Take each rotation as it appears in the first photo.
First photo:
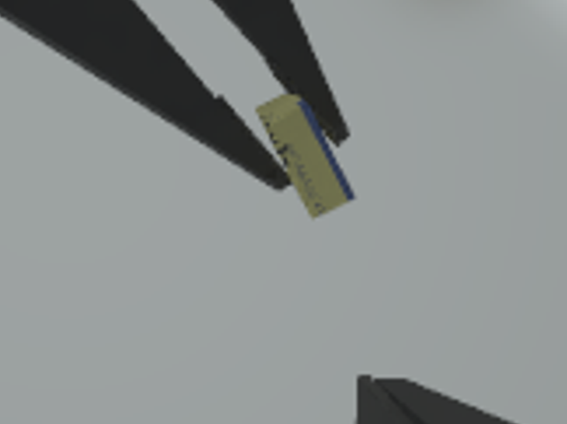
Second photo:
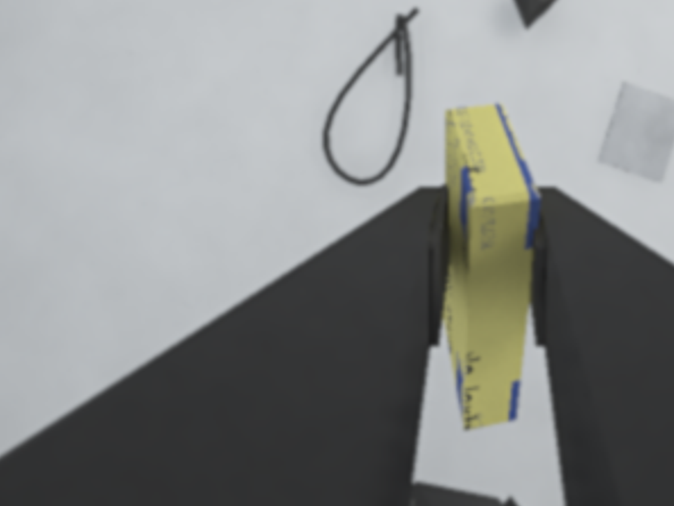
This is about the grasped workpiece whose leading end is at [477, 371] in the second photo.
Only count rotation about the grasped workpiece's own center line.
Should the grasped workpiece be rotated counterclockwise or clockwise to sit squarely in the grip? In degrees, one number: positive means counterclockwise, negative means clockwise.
12.7
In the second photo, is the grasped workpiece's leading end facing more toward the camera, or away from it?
Away
